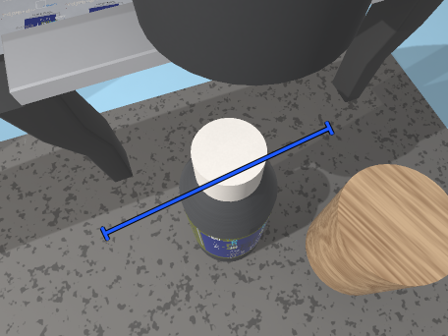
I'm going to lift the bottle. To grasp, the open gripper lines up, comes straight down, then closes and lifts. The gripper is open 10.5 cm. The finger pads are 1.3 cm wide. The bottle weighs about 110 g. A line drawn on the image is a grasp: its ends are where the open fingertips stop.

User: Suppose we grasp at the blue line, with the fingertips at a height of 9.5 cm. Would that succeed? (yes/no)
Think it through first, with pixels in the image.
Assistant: Open fingertips: (104, 233) and (329, 128)
Way in: clear.
The fingers overlap it by 2.0 cm from their tips.
Width at the pads: 2.8 cm
Once gripped, the pads press on it about 15° from head-on.
Weight: about 110 g
Center of mass: (228, 205), 0.1 cm horizontally from the middle of where it's gripped
The pads can hold that.
Answer: yes
